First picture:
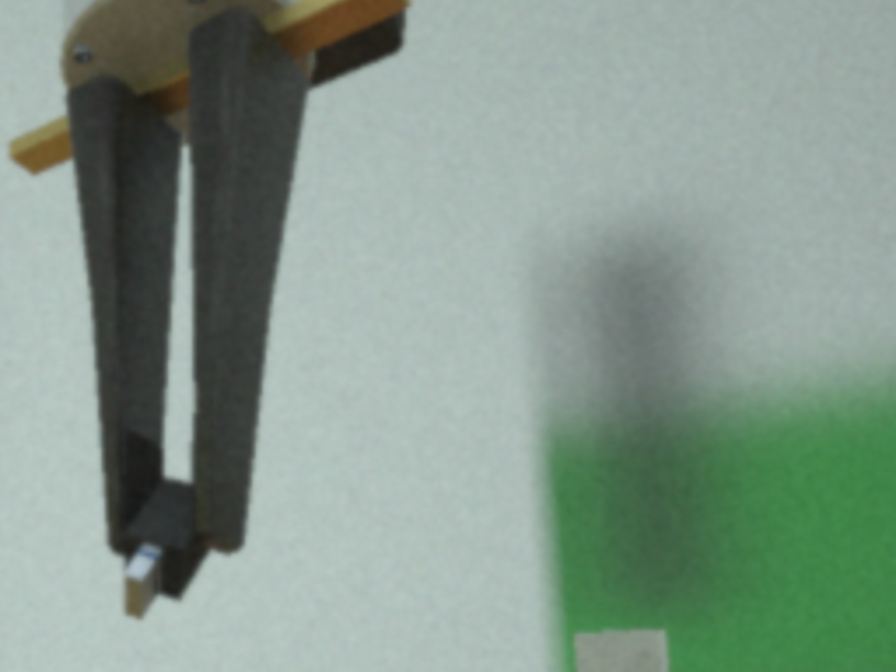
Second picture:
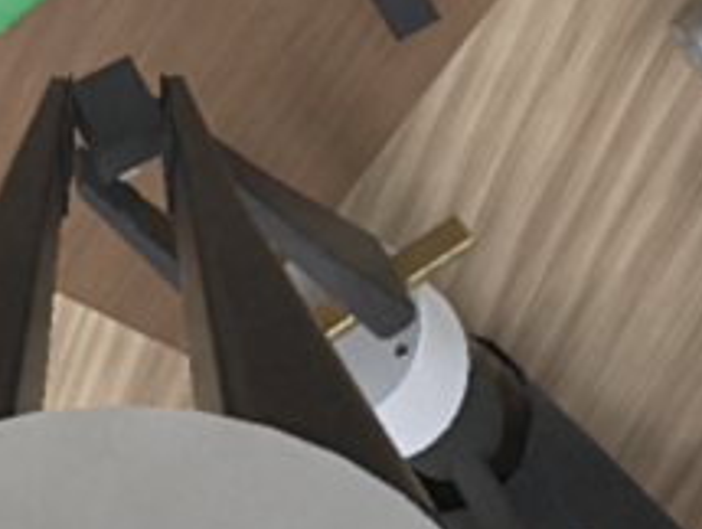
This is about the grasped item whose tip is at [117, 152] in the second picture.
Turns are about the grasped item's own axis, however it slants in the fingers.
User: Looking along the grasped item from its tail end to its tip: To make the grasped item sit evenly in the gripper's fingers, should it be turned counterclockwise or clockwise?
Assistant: Clockwise
